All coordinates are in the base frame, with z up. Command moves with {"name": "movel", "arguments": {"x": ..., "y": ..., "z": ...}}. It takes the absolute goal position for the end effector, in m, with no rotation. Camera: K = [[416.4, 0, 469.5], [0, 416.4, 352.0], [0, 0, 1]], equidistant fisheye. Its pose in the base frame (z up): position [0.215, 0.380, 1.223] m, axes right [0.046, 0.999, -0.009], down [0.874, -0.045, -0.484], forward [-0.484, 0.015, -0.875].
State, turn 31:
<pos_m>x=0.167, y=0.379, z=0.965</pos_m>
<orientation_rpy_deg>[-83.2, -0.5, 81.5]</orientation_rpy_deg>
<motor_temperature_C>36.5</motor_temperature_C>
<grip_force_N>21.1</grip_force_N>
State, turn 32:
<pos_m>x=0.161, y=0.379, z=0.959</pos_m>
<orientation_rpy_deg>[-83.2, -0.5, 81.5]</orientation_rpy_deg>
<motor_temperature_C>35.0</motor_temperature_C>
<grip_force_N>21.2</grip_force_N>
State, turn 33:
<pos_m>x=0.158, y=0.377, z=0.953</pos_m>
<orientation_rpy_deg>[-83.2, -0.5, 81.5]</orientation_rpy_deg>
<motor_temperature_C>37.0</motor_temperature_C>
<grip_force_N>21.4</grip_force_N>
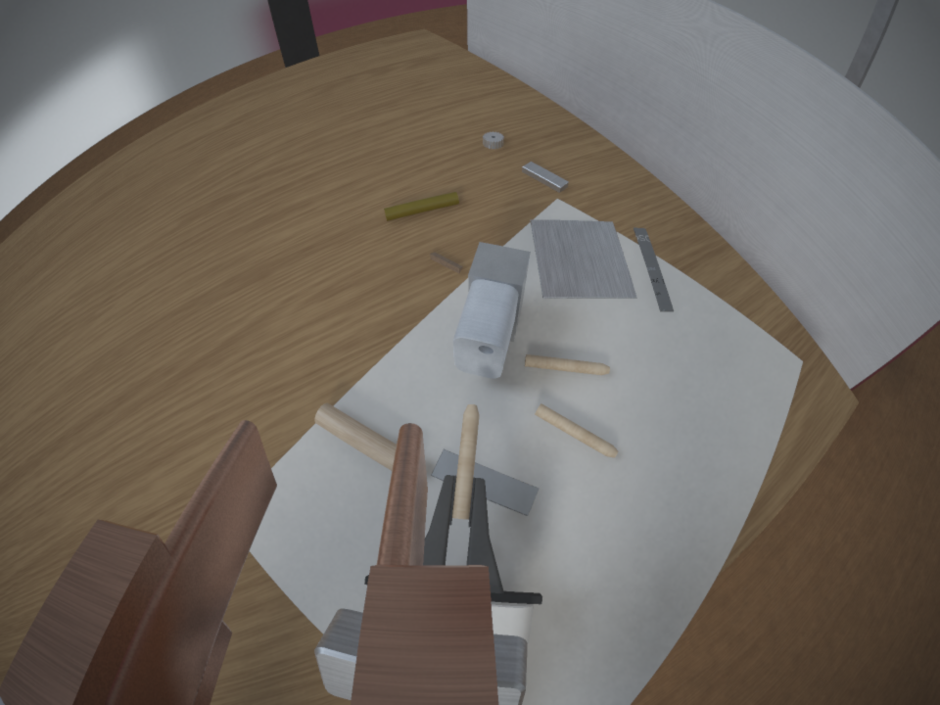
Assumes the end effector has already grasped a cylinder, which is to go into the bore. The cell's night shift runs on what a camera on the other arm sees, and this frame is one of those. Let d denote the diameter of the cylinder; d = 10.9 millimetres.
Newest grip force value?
21.4 N
